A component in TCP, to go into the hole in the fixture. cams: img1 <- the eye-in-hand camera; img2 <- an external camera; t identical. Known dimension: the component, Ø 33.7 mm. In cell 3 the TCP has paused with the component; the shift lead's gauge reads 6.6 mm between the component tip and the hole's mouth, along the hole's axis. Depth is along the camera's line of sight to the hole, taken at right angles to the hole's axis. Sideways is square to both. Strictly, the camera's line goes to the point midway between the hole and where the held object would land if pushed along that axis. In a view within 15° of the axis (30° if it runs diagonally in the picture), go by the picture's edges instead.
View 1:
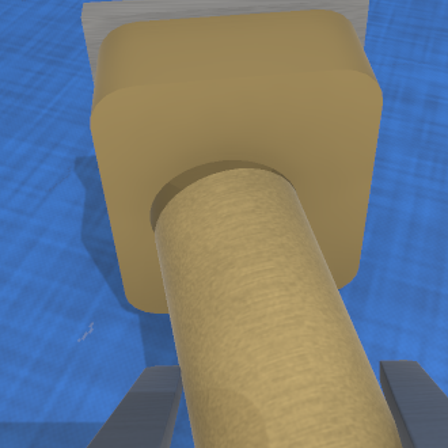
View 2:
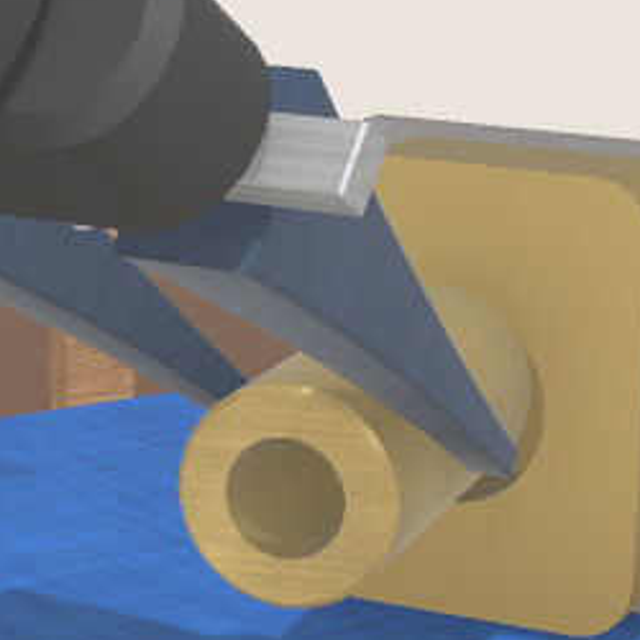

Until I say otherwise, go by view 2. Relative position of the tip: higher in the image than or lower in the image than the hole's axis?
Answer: higher

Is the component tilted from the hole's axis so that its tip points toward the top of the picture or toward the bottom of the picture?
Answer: up

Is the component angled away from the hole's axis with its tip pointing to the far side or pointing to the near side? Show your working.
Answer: If it were straight, the component would be seen about 28° from end-on
It's seen about 21° from end-on
Its tail end leans 28 - 21 = 7° to the near side, so its tip points to the far side
So: far side

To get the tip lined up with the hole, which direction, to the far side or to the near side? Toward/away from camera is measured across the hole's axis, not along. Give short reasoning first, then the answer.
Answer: View 2: tip at [435, 383], hole at [448, 402]
View 1: tip at [228, 222], hole at [225, 213]
Let g be the gap along the axis, d the offset away from view 2's camera, and s the offset downward in view 2
s ≈ -3.8 mm
In view 2 it looks 0.7 mm out along the axis: 0.47 g + 0.88 d + 0.01 s = 0.7
In view 1 it looks 2.0 mm out along the axis: 0.76 g + 0.31 d + 0.57 s = 2.0
Solving: g = 6.6 mm, d = -2.7 mm
So: far side
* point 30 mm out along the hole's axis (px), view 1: [237, 327]
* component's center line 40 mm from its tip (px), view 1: [280, 389]
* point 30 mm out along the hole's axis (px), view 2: [372, 440]
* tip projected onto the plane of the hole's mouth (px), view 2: [451, 375]
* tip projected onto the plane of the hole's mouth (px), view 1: [226, 200]

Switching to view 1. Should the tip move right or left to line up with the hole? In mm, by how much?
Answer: left, 0.5 mm

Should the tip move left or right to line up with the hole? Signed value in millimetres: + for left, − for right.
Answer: 0.5
